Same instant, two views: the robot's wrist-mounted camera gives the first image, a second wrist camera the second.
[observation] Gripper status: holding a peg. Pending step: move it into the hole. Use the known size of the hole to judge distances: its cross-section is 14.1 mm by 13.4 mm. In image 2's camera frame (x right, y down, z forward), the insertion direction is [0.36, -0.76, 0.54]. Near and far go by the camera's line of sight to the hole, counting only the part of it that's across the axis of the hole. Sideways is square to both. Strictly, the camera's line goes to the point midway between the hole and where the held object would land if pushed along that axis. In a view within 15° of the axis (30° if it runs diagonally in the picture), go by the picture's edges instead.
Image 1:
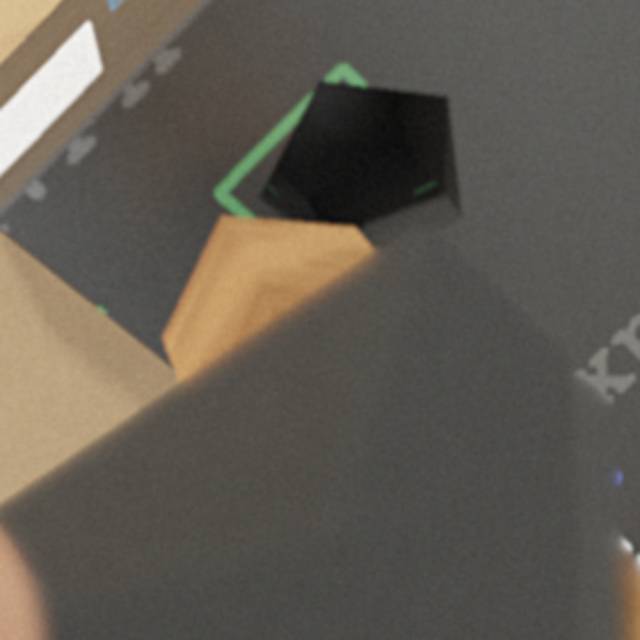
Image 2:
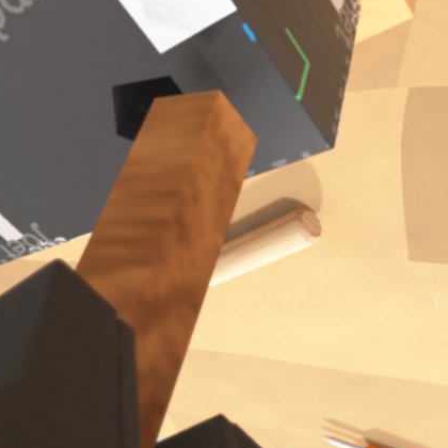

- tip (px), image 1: (276, 311)
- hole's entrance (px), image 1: (368, 175)
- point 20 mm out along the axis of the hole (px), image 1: (447, 292)
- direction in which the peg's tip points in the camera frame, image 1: [-0.28, -0.29, 0.91]
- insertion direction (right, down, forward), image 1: [-0.25, -0.36, 0.90]
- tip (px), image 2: (200, 130)
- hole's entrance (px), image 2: (154, 116)
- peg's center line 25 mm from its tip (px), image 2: (135, 292)
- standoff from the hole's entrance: 7.4 mm
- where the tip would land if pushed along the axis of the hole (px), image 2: (213, 94)
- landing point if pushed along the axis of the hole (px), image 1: (258, 266)
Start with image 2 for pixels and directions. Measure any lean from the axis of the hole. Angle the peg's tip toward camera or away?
away
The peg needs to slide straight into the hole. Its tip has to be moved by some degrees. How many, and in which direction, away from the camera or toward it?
4 degrees, away from the camera.
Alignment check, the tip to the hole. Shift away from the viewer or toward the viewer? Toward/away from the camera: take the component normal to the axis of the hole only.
away
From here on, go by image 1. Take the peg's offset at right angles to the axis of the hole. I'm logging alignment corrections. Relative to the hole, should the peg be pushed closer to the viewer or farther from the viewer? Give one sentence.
It should be pushed closer to the viewer.
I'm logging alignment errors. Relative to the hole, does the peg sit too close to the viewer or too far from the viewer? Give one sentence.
It sits too far from the viewer.
